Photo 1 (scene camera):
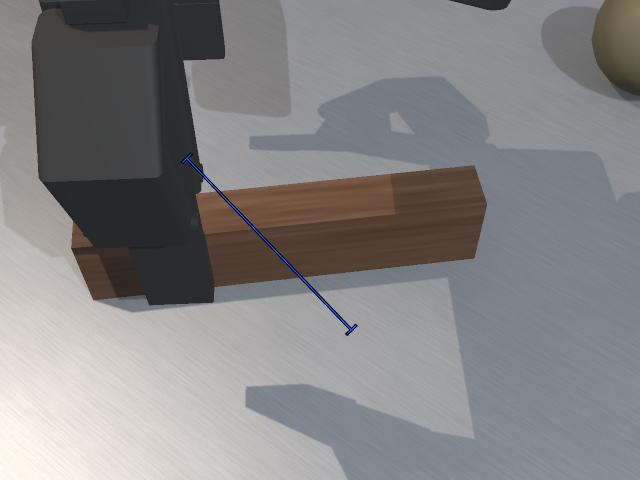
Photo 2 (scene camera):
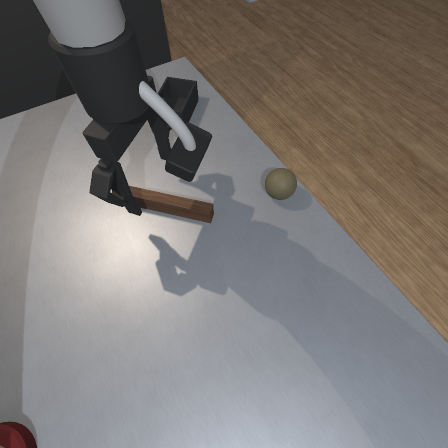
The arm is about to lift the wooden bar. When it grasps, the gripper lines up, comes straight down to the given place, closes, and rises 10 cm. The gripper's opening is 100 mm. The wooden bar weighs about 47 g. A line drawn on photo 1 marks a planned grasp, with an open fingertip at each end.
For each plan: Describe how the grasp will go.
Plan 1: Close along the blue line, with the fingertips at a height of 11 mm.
It's held firmly, and lifts cleanly.
